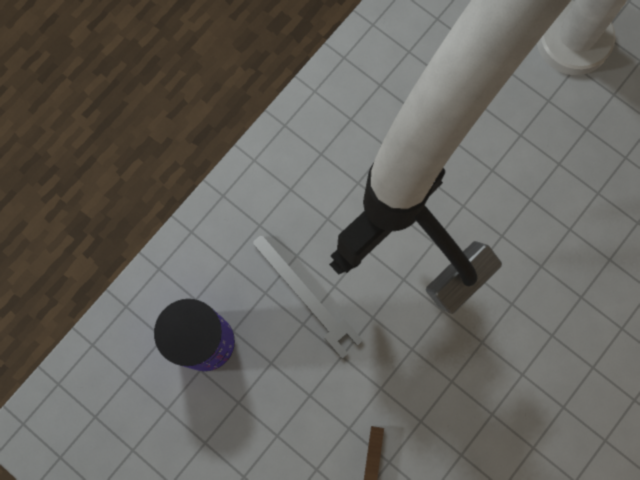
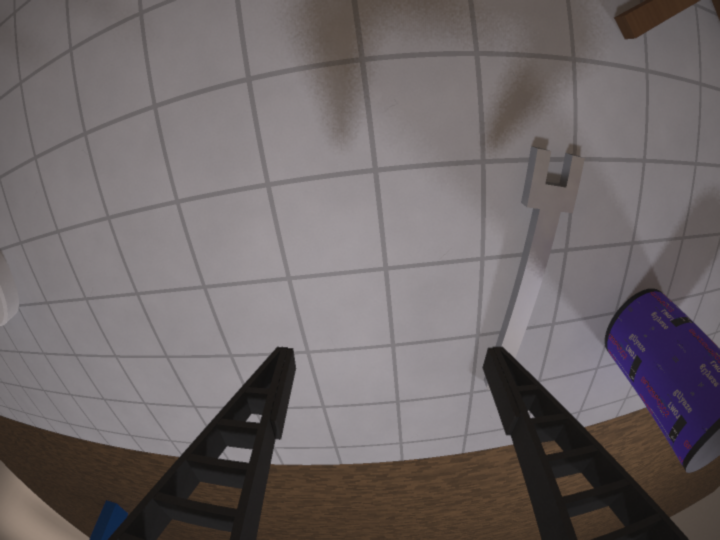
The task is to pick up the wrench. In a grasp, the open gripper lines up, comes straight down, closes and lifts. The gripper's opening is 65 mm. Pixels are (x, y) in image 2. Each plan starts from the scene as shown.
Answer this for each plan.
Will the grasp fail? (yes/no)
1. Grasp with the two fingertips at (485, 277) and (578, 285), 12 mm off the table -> yes
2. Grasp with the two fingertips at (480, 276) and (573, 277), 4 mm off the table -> no
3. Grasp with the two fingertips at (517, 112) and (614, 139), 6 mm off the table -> yes
